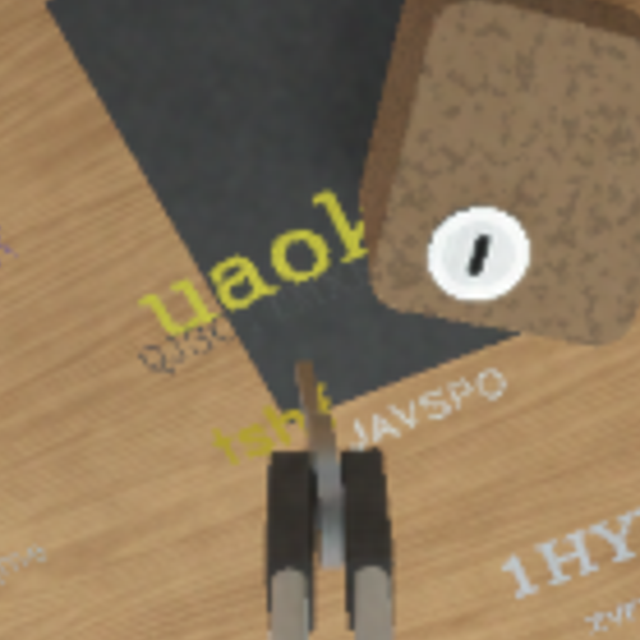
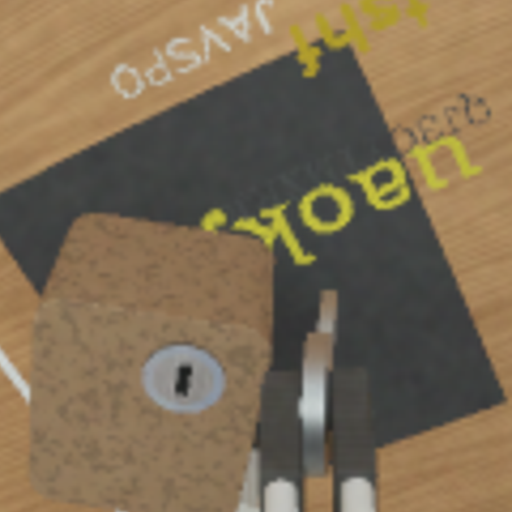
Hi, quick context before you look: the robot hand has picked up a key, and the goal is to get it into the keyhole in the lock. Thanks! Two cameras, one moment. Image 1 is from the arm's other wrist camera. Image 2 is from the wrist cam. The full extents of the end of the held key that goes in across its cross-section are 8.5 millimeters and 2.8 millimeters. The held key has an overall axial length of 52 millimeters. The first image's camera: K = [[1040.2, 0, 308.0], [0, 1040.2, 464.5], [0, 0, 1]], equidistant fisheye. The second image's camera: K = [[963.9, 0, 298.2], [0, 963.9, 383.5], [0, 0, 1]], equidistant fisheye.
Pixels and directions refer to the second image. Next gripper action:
Tilt the key's back end 5° right, pivoting on its tip. Twist it 13° clockwise, as seen from its back end. Move the key 31.9 mm left and 26.8 mm away from the camera. Then slide it straight in.
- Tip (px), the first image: (304, 371)
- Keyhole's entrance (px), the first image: (479, 255)
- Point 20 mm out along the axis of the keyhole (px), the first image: (495, 302)
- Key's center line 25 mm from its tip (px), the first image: (316, 444)
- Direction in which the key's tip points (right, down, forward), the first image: [-0.10, -0.60, 0.79]
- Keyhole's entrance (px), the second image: (183, 380)
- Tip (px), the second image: (329, 298)
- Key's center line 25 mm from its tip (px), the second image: (322, 364)
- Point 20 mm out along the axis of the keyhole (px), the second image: (175, 434)
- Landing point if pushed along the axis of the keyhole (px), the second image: (329, 290)
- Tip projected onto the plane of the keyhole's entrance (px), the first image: (303, 362)
